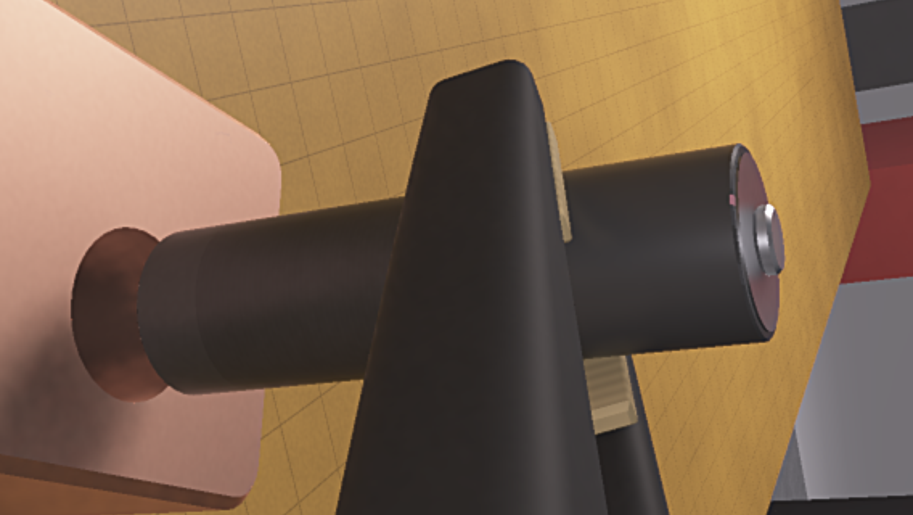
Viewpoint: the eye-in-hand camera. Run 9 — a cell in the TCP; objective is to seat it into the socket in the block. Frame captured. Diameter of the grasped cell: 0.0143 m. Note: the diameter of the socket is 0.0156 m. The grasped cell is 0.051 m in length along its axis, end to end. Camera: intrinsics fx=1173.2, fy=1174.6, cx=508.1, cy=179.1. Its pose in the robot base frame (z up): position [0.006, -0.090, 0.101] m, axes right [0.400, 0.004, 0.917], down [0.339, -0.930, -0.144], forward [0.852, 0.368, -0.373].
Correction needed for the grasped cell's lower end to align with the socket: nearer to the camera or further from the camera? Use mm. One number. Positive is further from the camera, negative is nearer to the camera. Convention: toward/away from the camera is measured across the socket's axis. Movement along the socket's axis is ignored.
0

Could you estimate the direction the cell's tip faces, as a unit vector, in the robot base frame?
[0.00, 0.00, -1.00]

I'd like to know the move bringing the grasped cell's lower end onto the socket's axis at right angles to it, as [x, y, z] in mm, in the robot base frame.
[-0.3, 0.4, 0.0]

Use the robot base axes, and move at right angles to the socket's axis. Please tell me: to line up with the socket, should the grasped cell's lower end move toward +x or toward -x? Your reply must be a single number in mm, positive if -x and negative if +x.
0

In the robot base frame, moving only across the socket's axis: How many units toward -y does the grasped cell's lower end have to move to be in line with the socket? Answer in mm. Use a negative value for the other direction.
0

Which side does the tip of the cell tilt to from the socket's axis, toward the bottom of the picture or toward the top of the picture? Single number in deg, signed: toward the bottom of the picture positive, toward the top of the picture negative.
0
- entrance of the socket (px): (134, 313)
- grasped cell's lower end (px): (188, 312)
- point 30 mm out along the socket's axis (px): (435, 275)
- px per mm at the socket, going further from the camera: 7.6
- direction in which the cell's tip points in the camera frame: [-0.92, 0.14, 0.37]
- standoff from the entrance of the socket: 6 mm
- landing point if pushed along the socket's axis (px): (136, 319)
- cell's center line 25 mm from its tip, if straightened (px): (445, 280)
